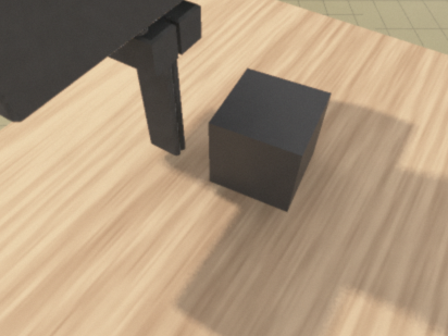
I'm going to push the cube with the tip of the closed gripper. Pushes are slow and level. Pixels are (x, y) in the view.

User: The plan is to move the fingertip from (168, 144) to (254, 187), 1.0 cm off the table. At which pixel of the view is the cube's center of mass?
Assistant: (267, 139)

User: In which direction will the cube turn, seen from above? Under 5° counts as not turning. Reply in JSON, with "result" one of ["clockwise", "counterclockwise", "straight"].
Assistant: {"result": "counterclockwise"}
